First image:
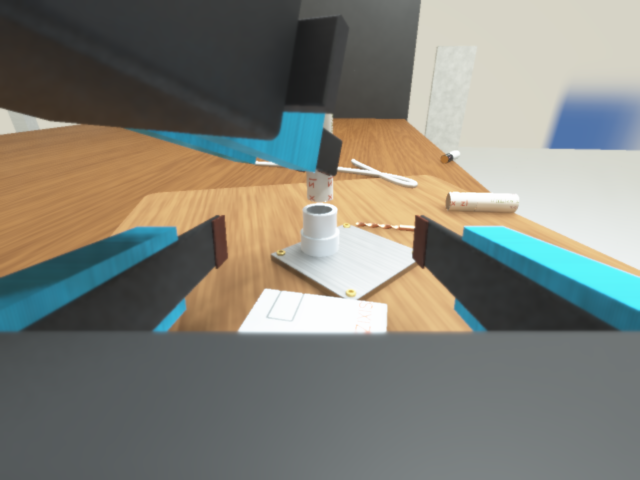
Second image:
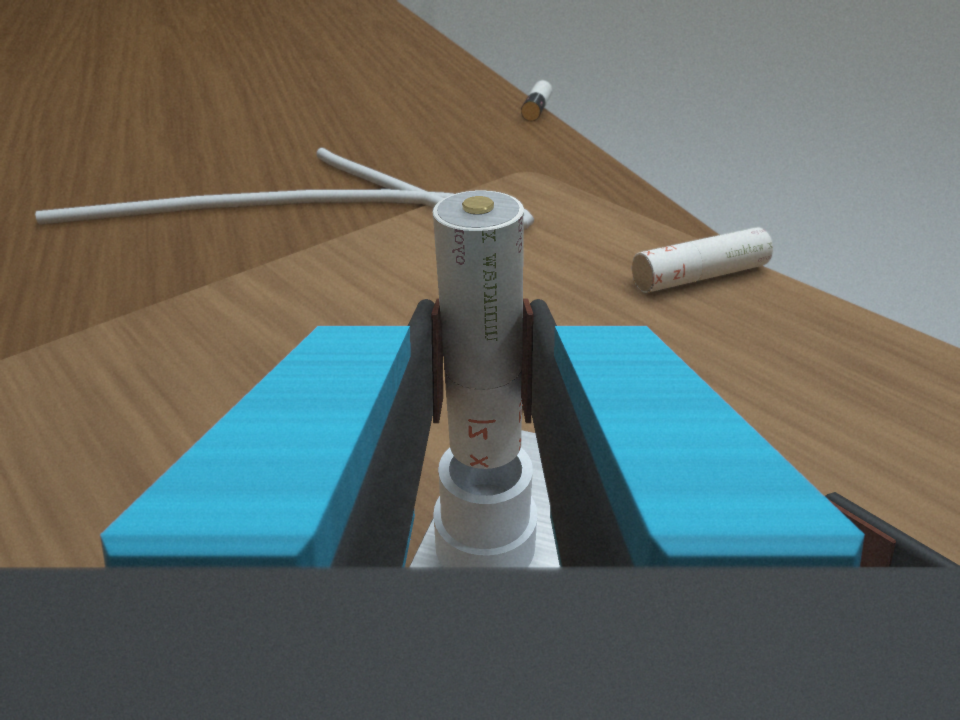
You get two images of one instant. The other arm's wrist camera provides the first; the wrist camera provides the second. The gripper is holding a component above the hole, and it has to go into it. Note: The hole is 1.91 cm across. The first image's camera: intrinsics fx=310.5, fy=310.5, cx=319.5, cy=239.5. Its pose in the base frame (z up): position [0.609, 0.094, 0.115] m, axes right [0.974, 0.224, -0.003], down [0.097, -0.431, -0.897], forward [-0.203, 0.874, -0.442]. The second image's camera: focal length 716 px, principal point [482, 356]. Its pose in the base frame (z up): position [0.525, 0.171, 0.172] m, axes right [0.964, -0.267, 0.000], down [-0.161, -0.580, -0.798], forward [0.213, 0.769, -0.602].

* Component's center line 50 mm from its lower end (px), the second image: [480, 273]

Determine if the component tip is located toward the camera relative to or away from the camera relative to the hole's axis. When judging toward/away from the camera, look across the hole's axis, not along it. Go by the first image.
Away
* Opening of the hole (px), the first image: [319, 209]
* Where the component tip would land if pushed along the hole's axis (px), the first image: [320, 209]
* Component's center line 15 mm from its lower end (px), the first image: [319, 177]
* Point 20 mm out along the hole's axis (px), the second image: [485, 410]
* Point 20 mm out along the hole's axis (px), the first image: [319, 182]
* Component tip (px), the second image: [485, 443]
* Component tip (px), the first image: [320, 198]
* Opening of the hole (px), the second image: [485, 467]
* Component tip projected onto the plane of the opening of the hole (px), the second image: [485, 465]

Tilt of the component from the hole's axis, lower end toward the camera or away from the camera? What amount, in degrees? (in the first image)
Toward, 1°
